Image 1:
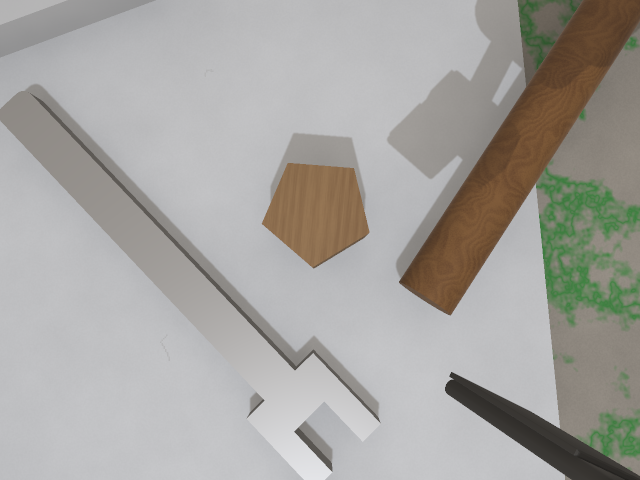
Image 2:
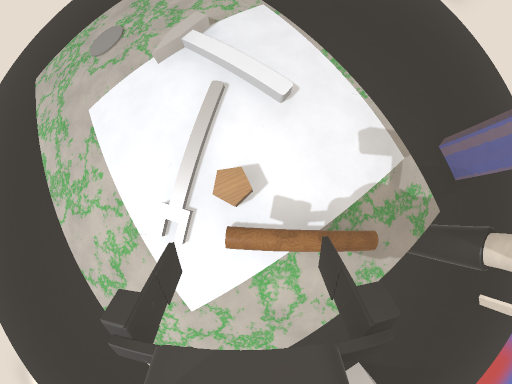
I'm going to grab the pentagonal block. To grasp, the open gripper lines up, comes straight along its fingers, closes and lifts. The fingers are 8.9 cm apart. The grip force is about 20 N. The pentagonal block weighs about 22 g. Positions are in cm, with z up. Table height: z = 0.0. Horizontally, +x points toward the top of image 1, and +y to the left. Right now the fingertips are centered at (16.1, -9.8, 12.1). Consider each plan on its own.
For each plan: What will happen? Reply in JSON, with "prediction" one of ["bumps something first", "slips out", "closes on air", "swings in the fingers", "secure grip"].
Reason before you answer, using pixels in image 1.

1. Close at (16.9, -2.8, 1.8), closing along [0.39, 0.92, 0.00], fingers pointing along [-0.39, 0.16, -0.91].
Open fingertips: (188, 177) and (385, 260)
Their height above the table: 1.8 cm
Way in: clear.
The fingers overlap it by 2.0 cm from their tips.
Width at the pads: 3.9 cm
Once gripped, the pads press on it head-on.
Weight: about 22 g
Center of mass: (317, 215)
The pads can hold that.
Answer: {"prediction": "secure grip"}

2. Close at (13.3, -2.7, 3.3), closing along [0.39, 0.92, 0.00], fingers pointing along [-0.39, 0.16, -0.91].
Open fingertips: (175, 262) and (389, 353)
Their height above the table: 3.3 cm
Way in: clear.
Between the pads: nothing. They close 0.5 cm to the side of it.
Answer: {"prediction": "closes on air"}

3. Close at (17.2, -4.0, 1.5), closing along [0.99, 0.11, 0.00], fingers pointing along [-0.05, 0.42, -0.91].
Open fingertips: (304, 110) and (328, 317)
Their height above the table: 1.5 cm
Way in: clear.
The fingers overlap it by 2.3 cm from their tips.
Width at the pads: 4.1 cm
Once gripped, the pads press on it head-on.
Weight: about 22 g
Center of mass: (317, 215)
The pads can hold that.
Answer: {"prediction": "secure grip"}

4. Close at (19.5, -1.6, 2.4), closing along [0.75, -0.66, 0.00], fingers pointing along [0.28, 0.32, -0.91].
Open fingertips: (184, 235) and (329, 73)
Their height above the table: 2.4 cm
Way in: clear.
The fingers overlap it by 1.4 cm from their tips.
They meet a corner or a slope.
That's too steep for friction to hold.
Answer: {"prediction": "slips out"}

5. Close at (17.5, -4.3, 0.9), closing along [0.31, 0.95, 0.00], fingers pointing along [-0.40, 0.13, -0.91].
Open fingertips: (227, 176) and (422, 240)
Their height above the table: 0.9 cm
Way in: a finger hits the rod at (440, 229).
Answer: {"prediction": "bumps something first"}
